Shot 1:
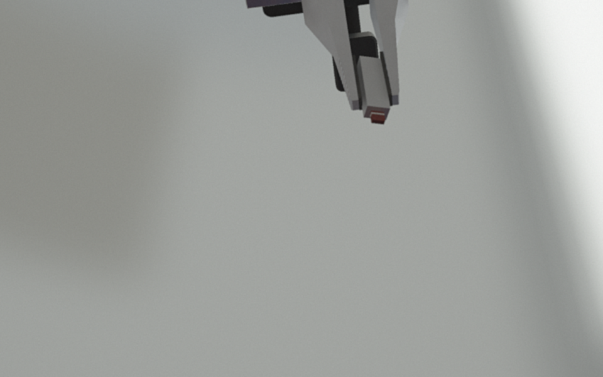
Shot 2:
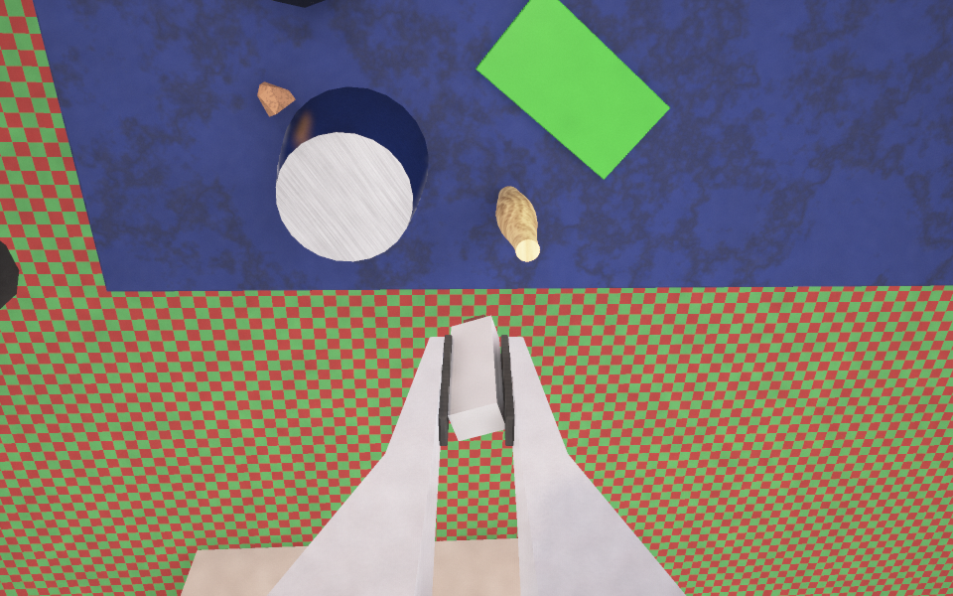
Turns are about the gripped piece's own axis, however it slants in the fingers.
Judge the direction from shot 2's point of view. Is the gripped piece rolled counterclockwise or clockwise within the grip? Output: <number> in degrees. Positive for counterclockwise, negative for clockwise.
18
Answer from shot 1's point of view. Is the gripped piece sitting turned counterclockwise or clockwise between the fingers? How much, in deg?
clockwise, 18°
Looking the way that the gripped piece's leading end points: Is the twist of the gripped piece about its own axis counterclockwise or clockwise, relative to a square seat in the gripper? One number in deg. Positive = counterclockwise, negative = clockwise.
18
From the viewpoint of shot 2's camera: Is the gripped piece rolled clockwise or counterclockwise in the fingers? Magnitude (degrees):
counterclockwise, 18°
